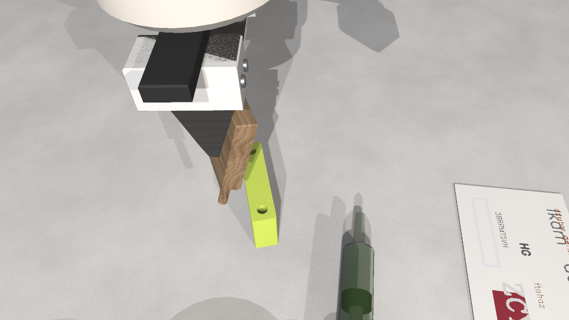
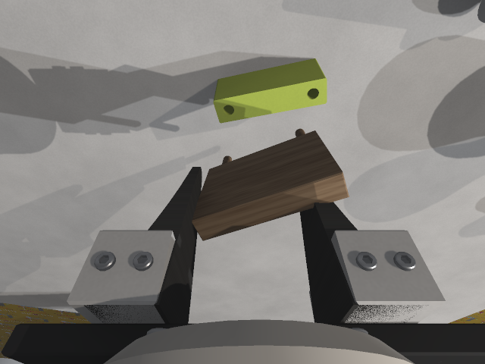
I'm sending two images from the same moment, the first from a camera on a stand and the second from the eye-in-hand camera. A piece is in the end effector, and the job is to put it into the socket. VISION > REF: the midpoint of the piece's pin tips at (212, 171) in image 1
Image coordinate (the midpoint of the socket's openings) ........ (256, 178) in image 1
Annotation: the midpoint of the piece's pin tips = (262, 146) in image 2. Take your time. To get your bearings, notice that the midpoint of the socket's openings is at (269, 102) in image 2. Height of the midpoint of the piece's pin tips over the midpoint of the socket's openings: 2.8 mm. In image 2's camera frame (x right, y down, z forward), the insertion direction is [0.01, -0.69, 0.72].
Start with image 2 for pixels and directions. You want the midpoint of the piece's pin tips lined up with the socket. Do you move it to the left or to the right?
right

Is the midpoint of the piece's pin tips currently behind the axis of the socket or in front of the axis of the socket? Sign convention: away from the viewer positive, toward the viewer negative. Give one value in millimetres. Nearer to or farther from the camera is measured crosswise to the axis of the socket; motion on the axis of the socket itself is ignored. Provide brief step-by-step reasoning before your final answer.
Image 2: leading end at (262, 146), socket at (269, 102)
Image 1: leading end at (212, 171), socket at (256, 178)
Let g be the gap along the axis, d the offset away from image 2's camera, and s the offset to the right in image 2
s ≈ -5.1 mm
In image 2 it looks 19.6 mm out along the axis: 0.46 g + 0.89 d + 0.04 s = 19.6
In image 1 it looks 6.0 mm out along the axis: 0.63 g + 0.01 d - 0.77 s = 6.0
Solving: g = 3.0 mm, d = 20.7 mm
Final answer: 20.7

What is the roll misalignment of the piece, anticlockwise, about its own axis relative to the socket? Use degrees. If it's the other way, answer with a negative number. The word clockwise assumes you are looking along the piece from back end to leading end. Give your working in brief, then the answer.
Across its leading end, its midline runs from (223, 160) to (303, 131)
Matched to the socket, that would run from (221, 153) to (305, 138)
So it's rolled about 11° anticlockwise
Final answer: 11

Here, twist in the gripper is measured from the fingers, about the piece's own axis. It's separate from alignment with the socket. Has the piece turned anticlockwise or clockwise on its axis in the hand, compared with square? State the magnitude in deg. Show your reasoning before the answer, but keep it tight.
Across its leading end, its midline runs from (223, 160) to (303, 131)
Square in the fingers, that would run from (220, 145) to (305, 147)
So it's rolled about 22° anticlockwise
Final answer: 22° anticlockwise

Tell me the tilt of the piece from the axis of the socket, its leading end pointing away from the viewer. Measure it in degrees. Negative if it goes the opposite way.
15

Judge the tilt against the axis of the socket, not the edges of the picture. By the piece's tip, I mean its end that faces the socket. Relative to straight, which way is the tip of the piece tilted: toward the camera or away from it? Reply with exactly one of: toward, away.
away
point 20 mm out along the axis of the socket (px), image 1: (253, 150)
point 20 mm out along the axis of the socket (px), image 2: (273, 127)
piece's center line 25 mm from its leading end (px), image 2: (263, 168)
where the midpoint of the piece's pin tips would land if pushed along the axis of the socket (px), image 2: (262, 143)
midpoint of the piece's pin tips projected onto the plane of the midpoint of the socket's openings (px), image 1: (212, 174)
